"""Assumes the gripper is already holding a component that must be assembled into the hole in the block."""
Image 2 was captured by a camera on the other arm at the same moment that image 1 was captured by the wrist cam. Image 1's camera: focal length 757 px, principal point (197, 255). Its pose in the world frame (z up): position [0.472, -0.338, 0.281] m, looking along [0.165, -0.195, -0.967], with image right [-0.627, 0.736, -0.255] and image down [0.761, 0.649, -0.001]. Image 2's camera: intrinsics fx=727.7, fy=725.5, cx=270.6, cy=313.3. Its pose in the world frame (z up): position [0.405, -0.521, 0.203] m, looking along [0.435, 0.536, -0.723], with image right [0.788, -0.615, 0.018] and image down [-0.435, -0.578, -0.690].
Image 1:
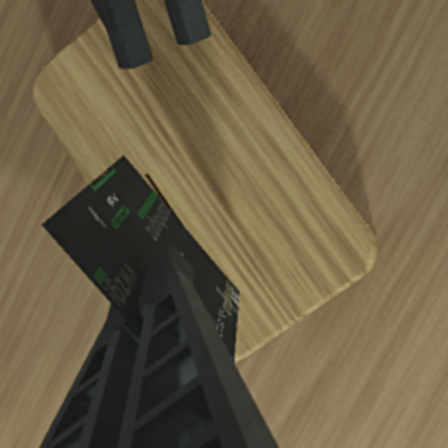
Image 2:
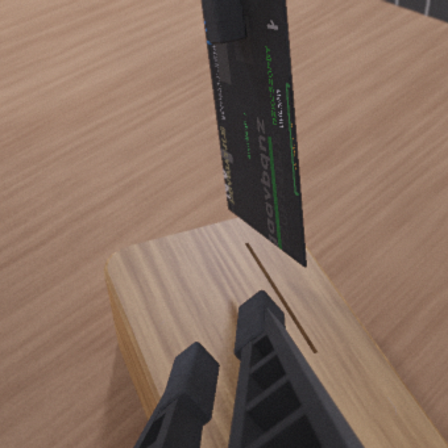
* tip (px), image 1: (181, 225)
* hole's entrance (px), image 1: (190, 238)
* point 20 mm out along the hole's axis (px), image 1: (173, 237)
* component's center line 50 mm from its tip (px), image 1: (161, 274)
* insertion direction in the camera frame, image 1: [0.25, 0.00, 0.97]
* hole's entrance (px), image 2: (278, 294)
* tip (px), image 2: (263, 235)
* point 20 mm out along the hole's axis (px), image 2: (280, 247)
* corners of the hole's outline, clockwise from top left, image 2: (245, 245), (249, 244), (316, 350), (312, 351)
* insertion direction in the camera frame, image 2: [-0.02, 0.69, 0.72]
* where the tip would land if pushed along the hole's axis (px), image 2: (262, 299)
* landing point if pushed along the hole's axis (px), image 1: (203, 228)

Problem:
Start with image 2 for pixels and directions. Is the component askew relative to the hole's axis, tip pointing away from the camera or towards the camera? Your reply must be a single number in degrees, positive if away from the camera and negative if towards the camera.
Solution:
-18

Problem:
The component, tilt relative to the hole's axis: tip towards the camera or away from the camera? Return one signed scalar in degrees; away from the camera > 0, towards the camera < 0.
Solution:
-18

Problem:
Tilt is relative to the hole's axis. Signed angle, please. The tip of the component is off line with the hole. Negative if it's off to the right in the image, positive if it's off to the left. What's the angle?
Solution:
-7°

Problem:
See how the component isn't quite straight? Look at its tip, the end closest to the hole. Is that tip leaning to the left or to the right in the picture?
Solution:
Right

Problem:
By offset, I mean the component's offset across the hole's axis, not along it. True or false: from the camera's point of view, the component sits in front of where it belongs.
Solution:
True

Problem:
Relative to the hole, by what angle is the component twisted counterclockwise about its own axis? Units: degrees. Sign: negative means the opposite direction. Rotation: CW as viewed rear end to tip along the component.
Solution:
2

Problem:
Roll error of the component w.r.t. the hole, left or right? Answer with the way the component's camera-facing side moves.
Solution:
right

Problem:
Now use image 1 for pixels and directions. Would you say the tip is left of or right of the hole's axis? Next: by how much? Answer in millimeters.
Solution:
right, 4.6 mm

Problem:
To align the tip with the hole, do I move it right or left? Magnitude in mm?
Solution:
left, 4.6 mm
